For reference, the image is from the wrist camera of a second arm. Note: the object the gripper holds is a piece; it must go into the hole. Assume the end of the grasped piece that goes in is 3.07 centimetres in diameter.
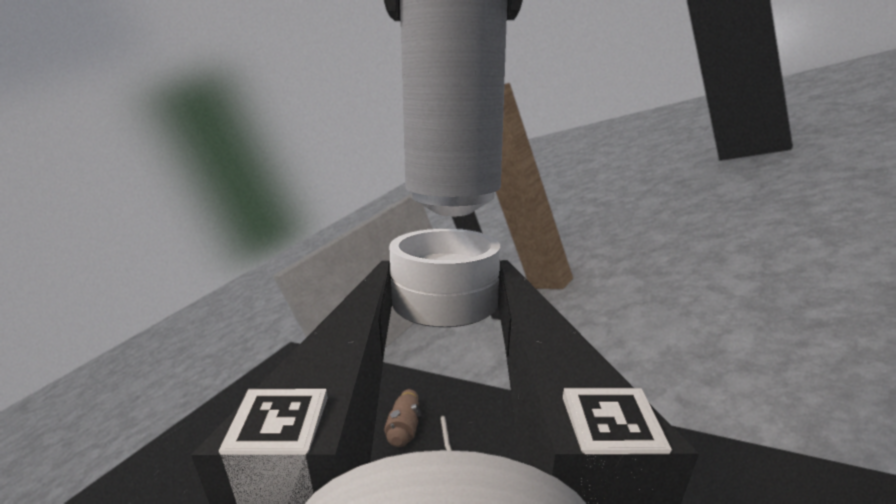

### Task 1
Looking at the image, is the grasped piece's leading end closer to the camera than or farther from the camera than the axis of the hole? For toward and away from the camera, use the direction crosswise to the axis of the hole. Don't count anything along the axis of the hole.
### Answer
Farther
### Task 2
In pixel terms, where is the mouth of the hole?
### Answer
x=444, y=244
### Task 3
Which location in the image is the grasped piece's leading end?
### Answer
x=452, y=211
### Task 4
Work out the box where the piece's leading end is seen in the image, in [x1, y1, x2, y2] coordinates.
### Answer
[434, 206, 471, 216]
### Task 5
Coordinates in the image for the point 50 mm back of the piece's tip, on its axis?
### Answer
x=453, y=69
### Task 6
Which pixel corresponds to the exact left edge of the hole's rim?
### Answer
x=398, y=244
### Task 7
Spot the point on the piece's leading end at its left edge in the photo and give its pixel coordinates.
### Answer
x=434, y=211
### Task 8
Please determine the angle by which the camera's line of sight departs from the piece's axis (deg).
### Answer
76 degrees
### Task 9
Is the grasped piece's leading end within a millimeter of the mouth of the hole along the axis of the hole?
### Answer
No
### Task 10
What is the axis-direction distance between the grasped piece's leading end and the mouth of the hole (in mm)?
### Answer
10.5 mm
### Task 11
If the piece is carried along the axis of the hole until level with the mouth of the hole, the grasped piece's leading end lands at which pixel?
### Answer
x=452, y=238
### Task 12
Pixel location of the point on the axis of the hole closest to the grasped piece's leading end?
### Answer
x=444, y=216
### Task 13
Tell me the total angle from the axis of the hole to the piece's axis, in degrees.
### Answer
0 degrees
